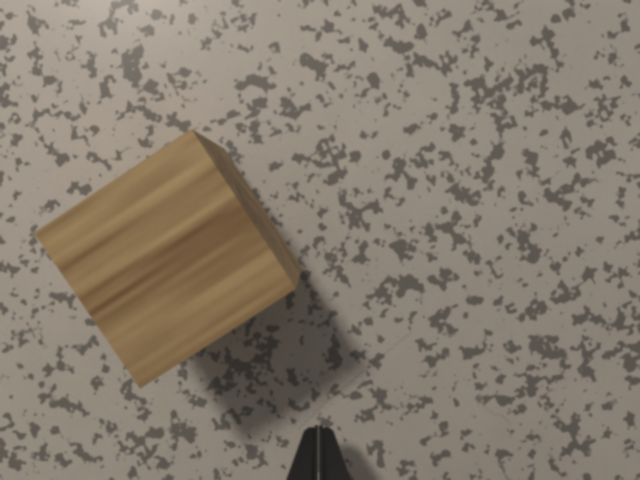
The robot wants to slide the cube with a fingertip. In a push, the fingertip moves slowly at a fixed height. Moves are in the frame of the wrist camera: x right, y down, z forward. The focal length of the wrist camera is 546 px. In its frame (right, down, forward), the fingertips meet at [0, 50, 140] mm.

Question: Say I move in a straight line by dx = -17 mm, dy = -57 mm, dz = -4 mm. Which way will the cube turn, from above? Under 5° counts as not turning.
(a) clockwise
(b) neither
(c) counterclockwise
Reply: c
